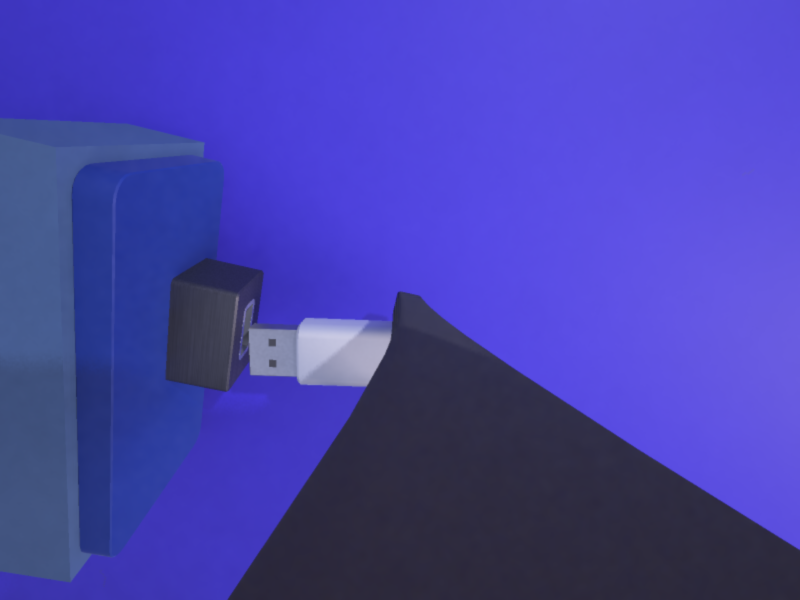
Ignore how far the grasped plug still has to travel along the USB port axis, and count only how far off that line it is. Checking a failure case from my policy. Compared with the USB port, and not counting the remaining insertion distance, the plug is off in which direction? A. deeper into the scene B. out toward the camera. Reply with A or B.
B
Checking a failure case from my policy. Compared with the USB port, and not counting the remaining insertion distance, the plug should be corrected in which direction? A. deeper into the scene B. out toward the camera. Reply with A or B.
A
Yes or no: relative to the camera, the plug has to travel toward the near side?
No
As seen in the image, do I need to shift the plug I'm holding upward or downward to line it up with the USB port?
upward
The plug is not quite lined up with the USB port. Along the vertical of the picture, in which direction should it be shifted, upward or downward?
Upward
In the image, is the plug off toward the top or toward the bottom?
Bottom
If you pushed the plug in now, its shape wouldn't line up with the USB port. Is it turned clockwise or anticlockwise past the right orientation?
It's turned clockwise past it.
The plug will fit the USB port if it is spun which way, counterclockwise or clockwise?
counterclockwise
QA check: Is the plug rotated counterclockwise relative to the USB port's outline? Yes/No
No
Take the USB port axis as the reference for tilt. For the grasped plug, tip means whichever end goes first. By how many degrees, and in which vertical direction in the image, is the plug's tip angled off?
10° down
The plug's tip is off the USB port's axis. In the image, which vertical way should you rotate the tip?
Up
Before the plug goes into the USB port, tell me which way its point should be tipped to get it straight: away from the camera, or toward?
Toward
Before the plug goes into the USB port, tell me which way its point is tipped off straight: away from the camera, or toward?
Away
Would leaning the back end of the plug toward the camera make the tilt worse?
Yes
